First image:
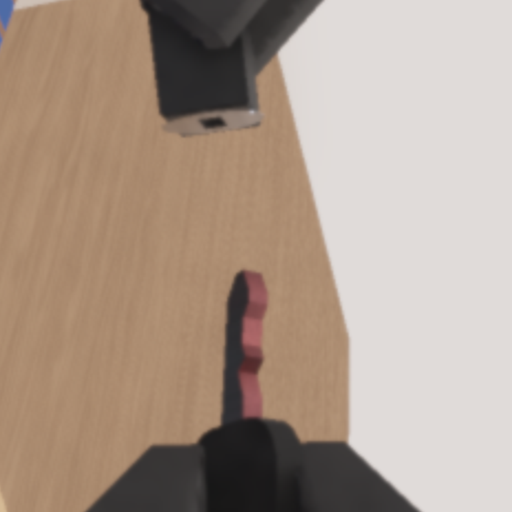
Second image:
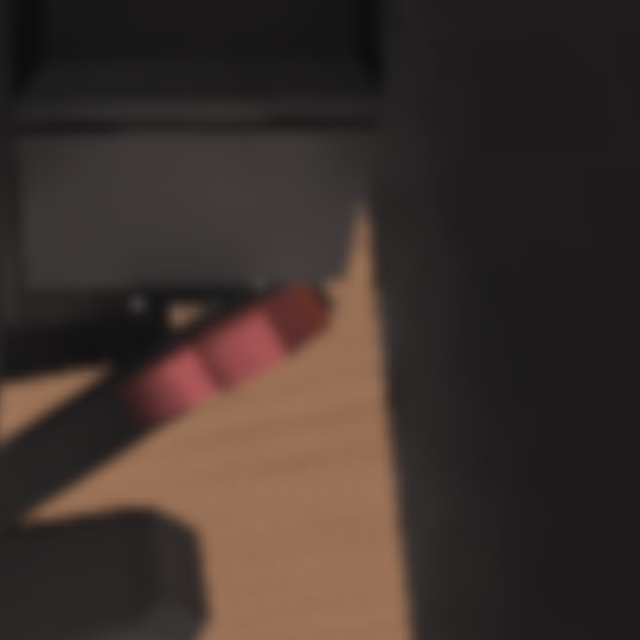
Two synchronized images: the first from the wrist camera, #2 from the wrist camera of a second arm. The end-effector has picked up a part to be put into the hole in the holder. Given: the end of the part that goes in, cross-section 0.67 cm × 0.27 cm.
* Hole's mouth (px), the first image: [212, 122]
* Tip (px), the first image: [248, 273]
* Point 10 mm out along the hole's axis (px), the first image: [222, 205]
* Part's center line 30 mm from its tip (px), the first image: [238, 504]
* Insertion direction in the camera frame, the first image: [-0.12, -0.99, -0.10]
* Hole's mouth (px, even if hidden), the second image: [183, 177]
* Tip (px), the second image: [289, 324]
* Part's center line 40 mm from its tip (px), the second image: [81, 425]
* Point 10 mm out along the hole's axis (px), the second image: [178, 244]
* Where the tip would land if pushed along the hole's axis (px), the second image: [310, 209]
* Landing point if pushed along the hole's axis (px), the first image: [232, 128]

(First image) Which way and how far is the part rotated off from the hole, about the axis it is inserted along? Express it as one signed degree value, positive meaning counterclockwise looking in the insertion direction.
-34°

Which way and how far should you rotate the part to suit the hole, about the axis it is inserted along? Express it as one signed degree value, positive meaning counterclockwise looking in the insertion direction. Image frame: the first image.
+34°

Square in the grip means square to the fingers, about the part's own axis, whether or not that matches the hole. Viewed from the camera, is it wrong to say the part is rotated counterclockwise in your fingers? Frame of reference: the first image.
Yes

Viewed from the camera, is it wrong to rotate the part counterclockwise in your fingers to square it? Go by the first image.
No

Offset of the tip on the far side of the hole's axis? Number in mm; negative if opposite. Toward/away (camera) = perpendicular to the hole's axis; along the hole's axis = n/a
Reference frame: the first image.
5.7

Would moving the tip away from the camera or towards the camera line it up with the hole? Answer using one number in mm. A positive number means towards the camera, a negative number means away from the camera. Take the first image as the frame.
5.7

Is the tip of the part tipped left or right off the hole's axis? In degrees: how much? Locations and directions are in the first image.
Right, 9°

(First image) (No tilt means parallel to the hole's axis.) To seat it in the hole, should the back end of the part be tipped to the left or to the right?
right

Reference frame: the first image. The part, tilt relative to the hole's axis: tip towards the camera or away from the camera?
Away

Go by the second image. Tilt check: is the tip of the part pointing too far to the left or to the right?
right

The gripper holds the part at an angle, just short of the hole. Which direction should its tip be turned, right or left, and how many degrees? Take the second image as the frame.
Left, 17 degrees
